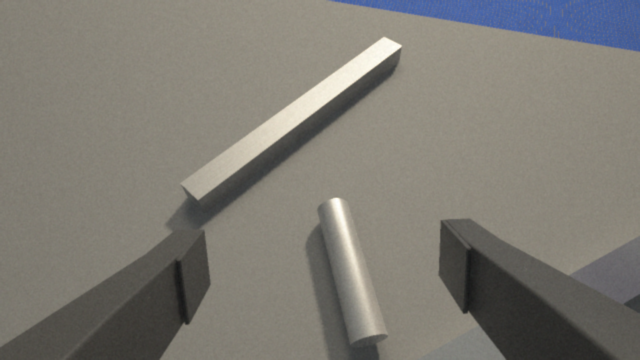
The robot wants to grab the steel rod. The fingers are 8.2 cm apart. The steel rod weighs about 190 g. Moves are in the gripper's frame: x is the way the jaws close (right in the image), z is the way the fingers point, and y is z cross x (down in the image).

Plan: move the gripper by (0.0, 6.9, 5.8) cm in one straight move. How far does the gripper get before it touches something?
About 7.8 cm

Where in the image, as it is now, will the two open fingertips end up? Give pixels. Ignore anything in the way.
(250, 328) and (402, 323)

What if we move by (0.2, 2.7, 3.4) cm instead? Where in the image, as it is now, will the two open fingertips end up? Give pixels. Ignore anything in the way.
(240, 278) and (419, 271)

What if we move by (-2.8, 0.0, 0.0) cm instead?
(128, 260) and (360, 251)
